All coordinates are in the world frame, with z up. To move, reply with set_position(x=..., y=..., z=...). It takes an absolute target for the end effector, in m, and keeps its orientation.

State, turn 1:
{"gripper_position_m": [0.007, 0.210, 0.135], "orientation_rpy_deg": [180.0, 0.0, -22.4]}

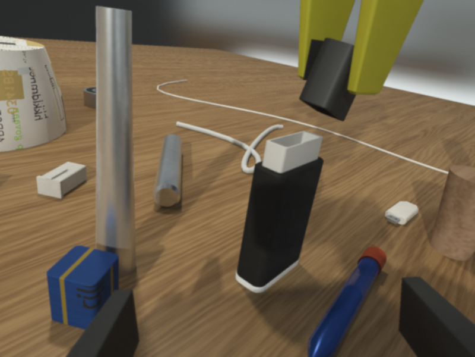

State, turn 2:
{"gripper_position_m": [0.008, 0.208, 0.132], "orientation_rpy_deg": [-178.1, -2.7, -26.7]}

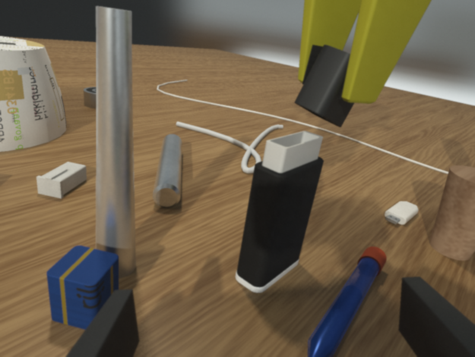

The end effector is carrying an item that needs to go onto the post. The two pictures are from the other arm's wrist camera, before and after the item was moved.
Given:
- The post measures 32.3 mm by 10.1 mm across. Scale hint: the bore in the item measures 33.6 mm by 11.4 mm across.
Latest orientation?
[-178.1, -2.7, -26.7]
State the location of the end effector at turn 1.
[0.007, 0.210, 0.135]
